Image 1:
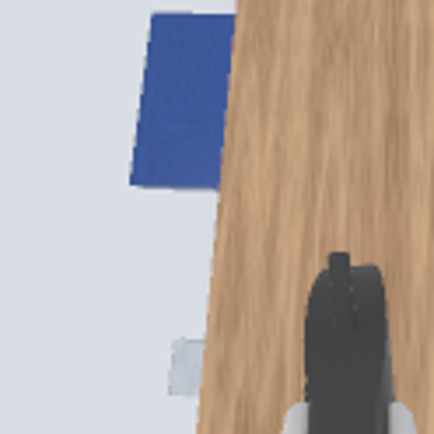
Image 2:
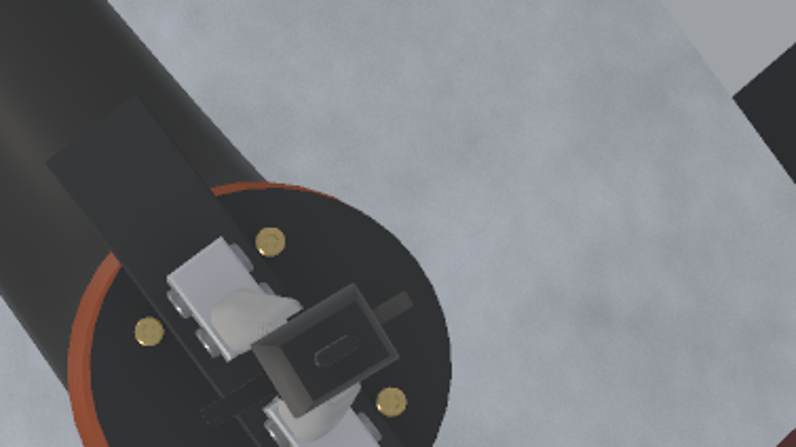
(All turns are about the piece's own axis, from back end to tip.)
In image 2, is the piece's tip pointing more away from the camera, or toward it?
Toward
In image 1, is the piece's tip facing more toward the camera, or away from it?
Away
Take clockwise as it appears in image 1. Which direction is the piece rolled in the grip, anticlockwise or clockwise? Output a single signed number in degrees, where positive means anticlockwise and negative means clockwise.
5
